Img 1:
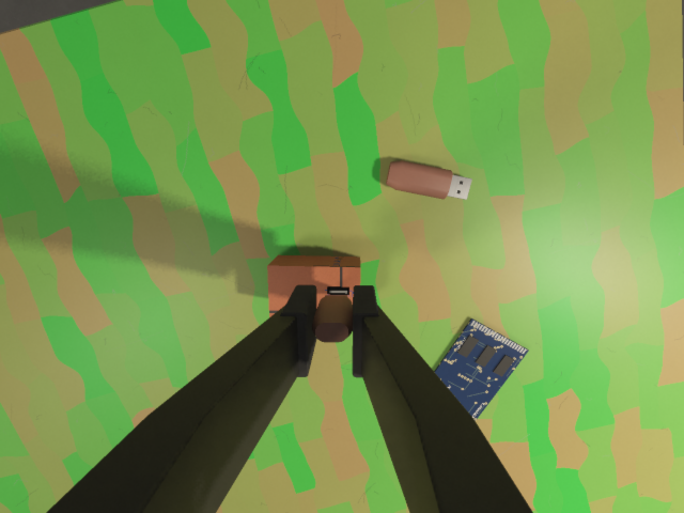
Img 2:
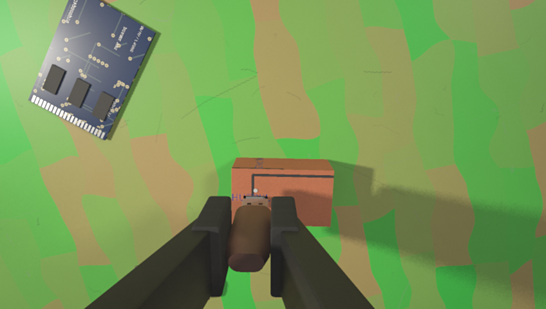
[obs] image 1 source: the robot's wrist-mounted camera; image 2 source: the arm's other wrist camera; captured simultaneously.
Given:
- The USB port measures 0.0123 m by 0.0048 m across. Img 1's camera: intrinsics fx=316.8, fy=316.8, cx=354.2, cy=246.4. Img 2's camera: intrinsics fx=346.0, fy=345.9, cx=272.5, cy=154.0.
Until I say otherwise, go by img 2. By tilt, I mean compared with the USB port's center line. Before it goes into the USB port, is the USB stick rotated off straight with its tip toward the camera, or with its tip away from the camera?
It's rotated with its tip toward the camera.
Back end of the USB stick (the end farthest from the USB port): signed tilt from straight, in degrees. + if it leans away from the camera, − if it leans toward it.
6°
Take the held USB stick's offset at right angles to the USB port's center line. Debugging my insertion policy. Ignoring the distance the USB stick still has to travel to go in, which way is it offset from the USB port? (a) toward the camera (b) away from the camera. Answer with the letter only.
a
